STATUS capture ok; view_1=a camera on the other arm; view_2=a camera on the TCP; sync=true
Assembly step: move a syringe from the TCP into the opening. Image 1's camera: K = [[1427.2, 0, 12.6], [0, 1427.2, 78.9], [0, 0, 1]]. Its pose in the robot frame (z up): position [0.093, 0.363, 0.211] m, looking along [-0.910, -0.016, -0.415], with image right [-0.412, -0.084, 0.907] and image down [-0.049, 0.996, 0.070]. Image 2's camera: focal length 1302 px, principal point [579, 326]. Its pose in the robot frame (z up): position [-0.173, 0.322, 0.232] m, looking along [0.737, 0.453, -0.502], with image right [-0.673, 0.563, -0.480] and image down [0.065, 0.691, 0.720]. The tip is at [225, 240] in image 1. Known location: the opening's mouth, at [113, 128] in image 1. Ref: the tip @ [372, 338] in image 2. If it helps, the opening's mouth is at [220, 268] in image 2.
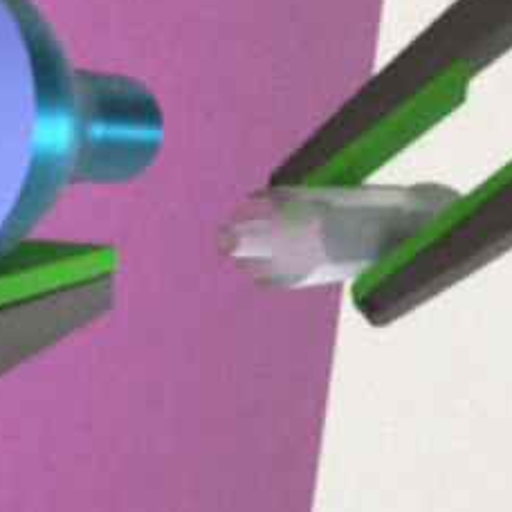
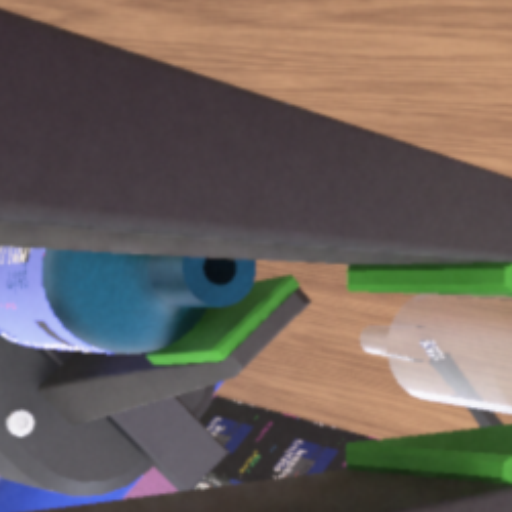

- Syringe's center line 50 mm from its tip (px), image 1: [379, 231]
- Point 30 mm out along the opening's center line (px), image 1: [239, 135]
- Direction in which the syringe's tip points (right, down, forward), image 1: [-0.53, -0.07, -0.84]
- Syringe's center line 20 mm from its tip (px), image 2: [468, 349]
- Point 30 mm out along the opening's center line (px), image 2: [333, 261]
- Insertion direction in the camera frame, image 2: [-0.62, -0.01, 0.79]
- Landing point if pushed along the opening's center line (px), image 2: [272, 334]
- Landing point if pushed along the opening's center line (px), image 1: [114, 253]
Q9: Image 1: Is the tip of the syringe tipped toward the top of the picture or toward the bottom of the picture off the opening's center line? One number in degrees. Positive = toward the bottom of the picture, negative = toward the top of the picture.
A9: -1
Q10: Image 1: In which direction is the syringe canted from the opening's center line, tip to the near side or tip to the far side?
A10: Far side
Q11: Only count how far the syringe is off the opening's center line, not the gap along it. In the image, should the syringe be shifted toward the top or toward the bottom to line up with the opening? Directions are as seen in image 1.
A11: Toward the top
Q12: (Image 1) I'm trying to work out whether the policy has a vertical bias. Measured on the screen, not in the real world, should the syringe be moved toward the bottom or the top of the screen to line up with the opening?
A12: Top
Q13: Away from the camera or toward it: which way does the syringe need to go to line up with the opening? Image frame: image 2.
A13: toward
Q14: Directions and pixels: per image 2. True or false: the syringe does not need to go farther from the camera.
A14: True
